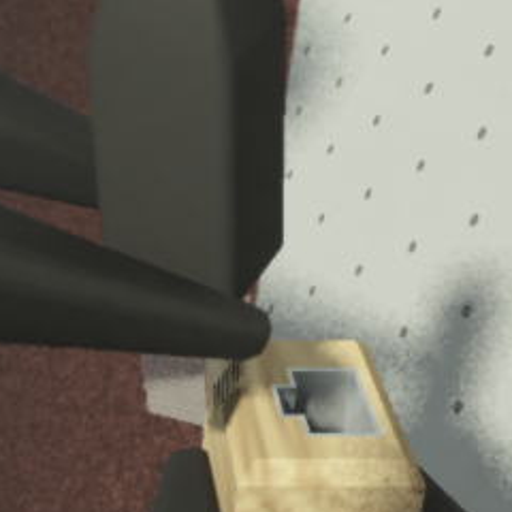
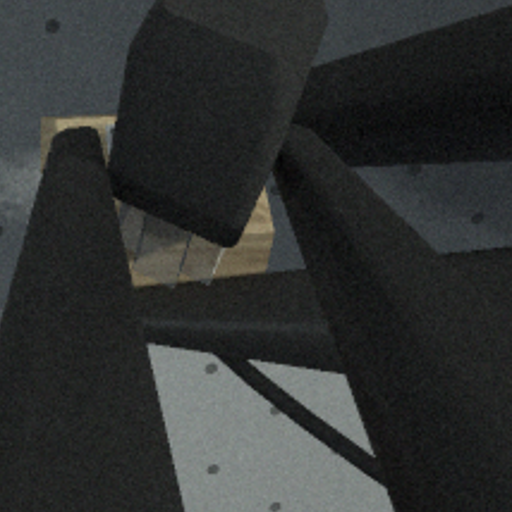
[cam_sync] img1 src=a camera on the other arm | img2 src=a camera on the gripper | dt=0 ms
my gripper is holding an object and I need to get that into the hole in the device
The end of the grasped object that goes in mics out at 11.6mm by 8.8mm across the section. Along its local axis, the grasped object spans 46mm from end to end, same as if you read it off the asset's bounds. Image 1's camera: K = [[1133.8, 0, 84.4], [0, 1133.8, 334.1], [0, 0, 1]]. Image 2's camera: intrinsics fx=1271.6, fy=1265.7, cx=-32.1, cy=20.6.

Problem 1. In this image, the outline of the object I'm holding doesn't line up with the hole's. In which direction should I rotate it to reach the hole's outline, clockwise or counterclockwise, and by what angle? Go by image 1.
Counterclockwise, 29°.
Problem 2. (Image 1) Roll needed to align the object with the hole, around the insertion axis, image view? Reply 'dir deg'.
ccw 29
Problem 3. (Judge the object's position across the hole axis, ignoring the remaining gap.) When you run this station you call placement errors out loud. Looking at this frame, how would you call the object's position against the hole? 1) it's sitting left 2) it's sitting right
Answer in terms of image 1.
1
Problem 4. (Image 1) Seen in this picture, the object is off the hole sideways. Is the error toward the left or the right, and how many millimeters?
Toward the left, 14.0 mm
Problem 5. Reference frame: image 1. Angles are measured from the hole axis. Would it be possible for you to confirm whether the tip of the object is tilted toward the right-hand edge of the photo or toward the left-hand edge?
It is tilted toward the right-hand edge.
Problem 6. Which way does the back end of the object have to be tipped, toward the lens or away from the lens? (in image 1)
Away from the lens
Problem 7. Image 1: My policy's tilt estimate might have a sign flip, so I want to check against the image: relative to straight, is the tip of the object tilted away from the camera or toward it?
The tip is tilted away from the camera.
